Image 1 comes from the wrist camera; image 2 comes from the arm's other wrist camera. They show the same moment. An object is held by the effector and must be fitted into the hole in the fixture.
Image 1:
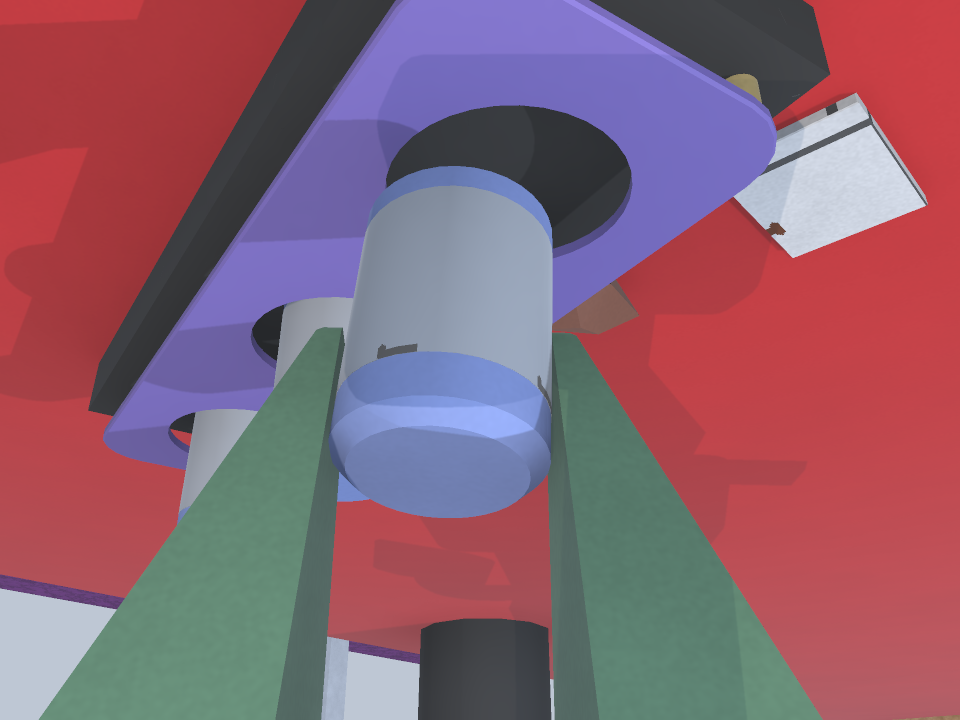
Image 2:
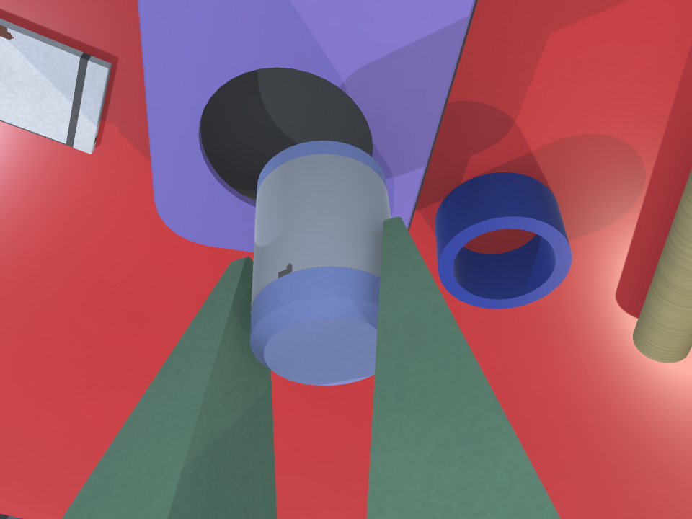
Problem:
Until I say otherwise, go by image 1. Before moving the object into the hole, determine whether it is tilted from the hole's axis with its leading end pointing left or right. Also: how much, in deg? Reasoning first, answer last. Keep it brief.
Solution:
Leading end at [460, 225]
30 mm back along its center line: [441, 431]
If it were straight, that would be at [457, 450]
The difference has a component of 14.3 px left
At about 9.44 px/mm, that's 14.3 / 9.44 = 1.5 mm
Its back end leans asin(1.5 / 30) = 3° that way, so its leading end points right
=> Right, 3 deg
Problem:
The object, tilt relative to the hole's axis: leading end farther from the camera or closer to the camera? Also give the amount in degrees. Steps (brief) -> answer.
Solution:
Leading end at [460, 225]
30 mm back along its center line: [441, 431]
If it were straight, that would be at [457, 450]
The difference has a component of 16.3 px closer to the camera
At about 3.75 px/mm, that's 16.3 / 3.75 = 4.3 mm
Its back end leans asin(4.3 / 30) = 8° that way, so its leading end points farther from the camera
=> Farther, 8 deg
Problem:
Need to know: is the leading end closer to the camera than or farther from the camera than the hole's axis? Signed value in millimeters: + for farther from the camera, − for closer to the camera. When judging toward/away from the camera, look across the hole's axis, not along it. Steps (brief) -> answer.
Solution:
Image 1: leading end at [460, 225], hole at [508, 194]
Image 2: leading end at [321, 182], hole at [285, 148]
Let g be the gap along the axis, d the offset away from image 1's camera, and s the offset to the right in image 1
s ≈ -6.1 mm
In image 1 it looks 3.7 mm out along the axis: 0.78 g + 0.63 d + 0.02 s = 3.7
In image 2 it looks 4.5 mm out along the axis: 0.58 g - 0.64 d + 0.51 s = 4.5
Solving: g = 8.4 mm, d = -4.3 mm
=> -4.3
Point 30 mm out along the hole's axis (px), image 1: [511, 398]
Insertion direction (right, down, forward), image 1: [0.01, -0.88, 0.47]
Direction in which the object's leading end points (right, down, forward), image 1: [0.06, -0.80, 0.59]
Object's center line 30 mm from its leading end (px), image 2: [327, 323]
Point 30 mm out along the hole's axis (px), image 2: [262, 261]
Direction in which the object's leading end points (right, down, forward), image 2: [-0.05, -0.78, 0.63]
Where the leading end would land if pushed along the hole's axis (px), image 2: [325, 155]
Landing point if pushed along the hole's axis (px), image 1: [461, 173]
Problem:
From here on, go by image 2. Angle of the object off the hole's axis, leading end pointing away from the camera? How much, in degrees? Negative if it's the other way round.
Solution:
-5
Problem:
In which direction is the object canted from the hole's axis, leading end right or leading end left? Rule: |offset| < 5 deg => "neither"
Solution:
Left
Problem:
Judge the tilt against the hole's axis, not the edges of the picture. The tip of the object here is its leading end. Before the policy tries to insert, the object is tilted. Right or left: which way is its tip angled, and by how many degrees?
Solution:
Left, 7 degrees
